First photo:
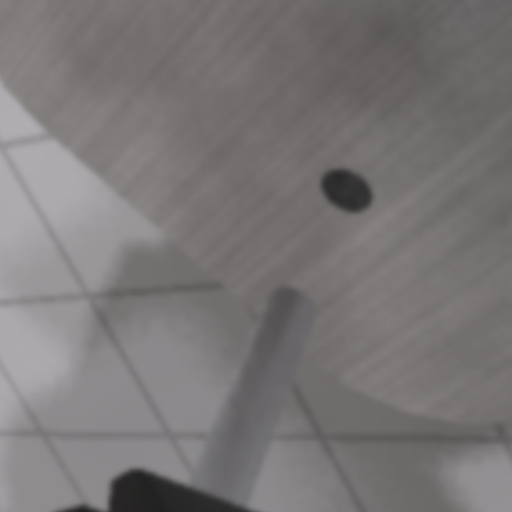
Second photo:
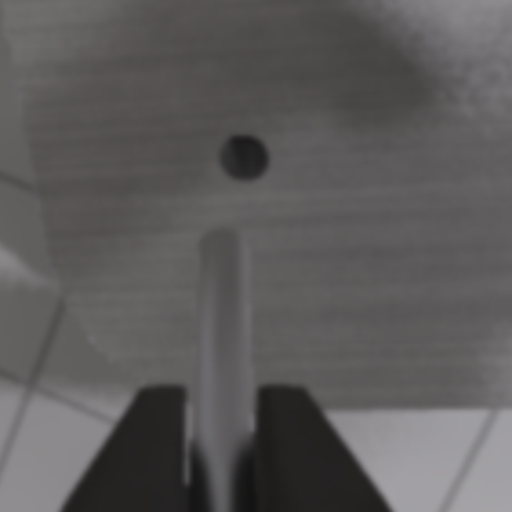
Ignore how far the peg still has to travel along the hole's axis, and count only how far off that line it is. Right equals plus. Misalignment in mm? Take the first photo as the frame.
0.7 mm
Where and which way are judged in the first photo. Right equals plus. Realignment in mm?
-0.7 mm
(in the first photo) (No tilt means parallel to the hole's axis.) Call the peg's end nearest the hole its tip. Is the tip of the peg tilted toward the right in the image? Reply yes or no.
no
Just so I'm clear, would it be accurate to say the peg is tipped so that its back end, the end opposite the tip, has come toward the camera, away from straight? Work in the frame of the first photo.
Yes
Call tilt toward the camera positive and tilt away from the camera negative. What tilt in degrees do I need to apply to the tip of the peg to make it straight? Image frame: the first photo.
+7°
